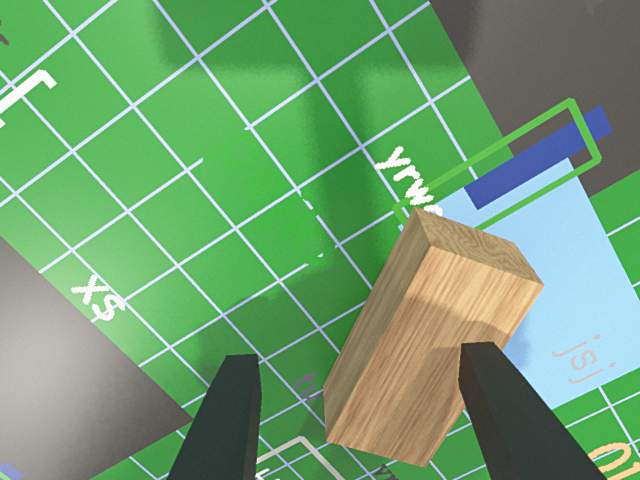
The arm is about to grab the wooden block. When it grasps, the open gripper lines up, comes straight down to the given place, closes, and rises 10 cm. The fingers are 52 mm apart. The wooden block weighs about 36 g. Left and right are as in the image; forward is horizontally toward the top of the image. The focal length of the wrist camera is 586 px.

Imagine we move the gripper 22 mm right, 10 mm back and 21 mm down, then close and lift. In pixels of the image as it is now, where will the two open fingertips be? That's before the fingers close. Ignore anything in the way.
(337, 351) and (510, 342)

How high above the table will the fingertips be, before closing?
15 mm

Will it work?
Yes.

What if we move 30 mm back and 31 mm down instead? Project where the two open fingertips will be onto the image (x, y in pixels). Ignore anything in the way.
(269, 381) and (426, 373)

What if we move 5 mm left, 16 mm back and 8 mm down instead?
(248, 399) and (431, 390)

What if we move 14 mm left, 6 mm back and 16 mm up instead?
(197, 437) and (414, 426)
